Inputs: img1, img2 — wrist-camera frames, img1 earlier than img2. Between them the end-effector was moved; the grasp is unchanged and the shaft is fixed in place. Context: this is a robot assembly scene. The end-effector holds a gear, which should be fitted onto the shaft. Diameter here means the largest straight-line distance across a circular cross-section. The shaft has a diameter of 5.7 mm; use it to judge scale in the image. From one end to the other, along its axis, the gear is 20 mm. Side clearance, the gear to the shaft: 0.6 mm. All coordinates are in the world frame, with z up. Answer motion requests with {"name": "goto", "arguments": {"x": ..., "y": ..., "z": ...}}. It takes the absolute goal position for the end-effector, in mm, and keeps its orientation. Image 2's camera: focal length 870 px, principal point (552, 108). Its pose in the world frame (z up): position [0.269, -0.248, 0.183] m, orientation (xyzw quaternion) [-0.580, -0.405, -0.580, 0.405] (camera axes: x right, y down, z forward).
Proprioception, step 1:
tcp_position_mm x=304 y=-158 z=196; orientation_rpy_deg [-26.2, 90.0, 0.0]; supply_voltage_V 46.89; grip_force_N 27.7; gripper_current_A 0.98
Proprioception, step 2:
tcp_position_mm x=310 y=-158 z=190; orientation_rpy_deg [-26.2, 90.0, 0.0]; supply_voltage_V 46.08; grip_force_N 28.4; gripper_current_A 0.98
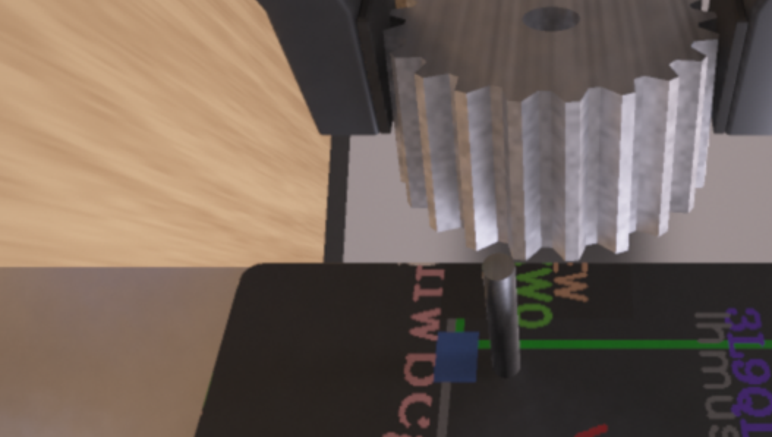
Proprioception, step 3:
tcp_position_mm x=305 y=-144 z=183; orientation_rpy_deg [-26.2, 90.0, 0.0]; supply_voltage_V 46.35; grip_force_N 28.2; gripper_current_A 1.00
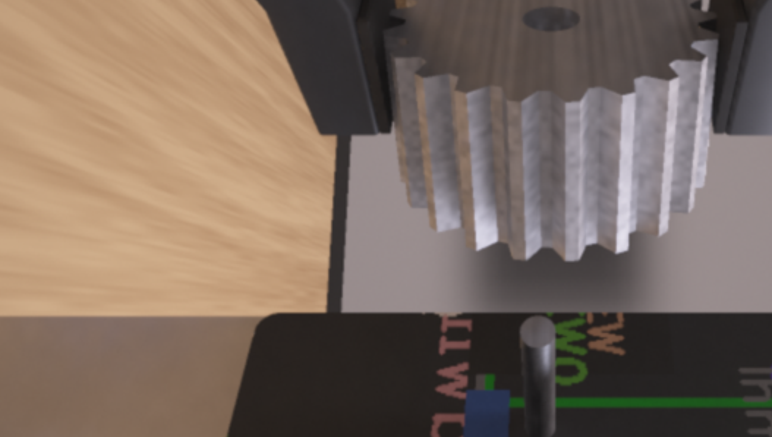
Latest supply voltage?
46.35 V
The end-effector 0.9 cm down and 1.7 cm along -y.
{"name": "goto", "arguments": {"x": 305, "y": -161, "z": 174}}
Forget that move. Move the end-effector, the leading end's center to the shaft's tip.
{"name": "goto", "arguments": {"x": 342, "y": -127, "z": 181}}
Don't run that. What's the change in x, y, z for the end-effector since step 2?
x=-5 y=14 z=-7
